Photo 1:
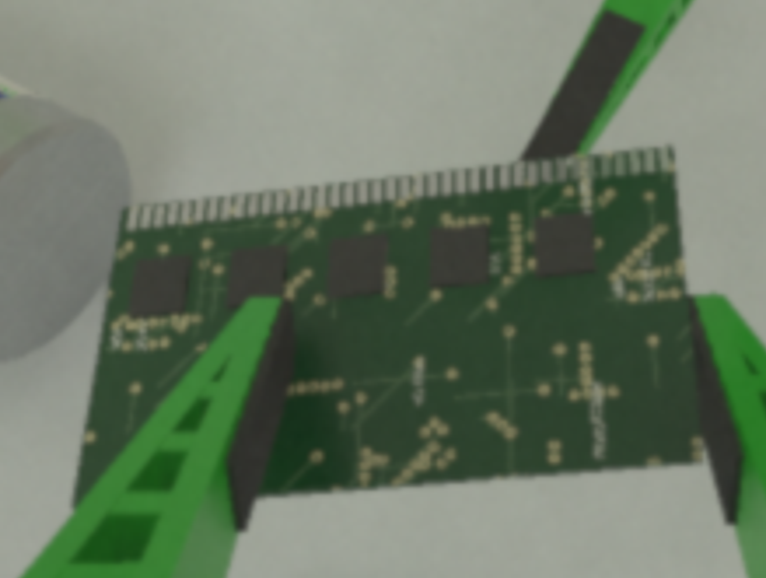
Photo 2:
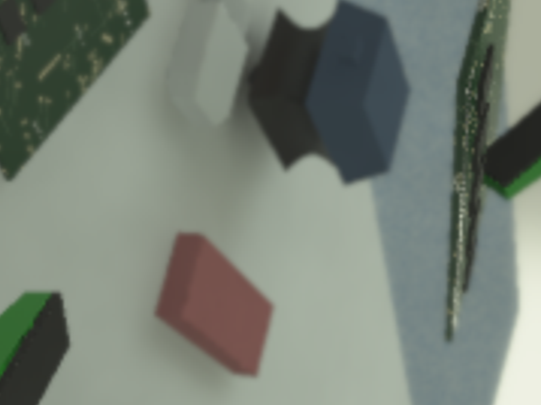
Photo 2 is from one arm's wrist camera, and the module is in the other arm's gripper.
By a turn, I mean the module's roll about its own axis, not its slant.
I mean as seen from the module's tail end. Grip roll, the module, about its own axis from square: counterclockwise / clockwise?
Counterclockwise
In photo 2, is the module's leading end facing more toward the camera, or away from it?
Toward
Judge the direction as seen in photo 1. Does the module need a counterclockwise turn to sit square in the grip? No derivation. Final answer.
No
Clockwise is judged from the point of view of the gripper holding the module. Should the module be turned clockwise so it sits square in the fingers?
Yes
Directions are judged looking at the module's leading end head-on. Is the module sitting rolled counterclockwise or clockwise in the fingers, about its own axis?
Clockwise
